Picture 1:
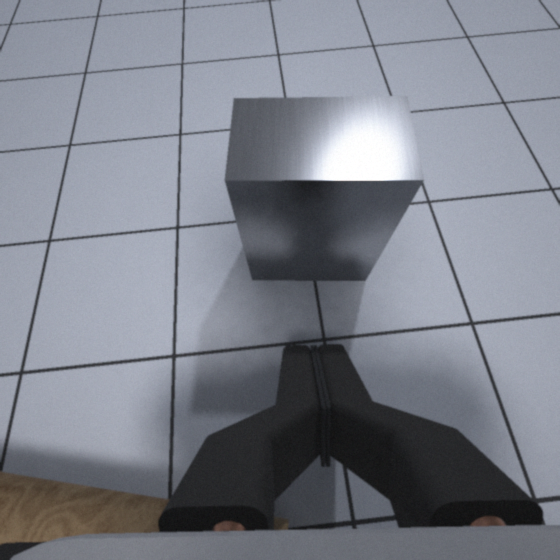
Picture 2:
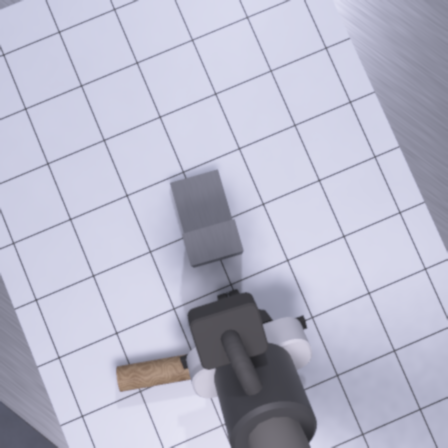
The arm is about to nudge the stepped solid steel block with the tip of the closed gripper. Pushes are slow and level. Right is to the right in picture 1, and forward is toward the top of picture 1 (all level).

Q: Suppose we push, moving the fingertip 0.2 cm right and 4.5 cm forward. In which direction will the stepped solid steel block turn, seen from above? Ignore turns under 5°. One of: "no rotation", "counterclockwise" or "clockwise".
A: no rotation
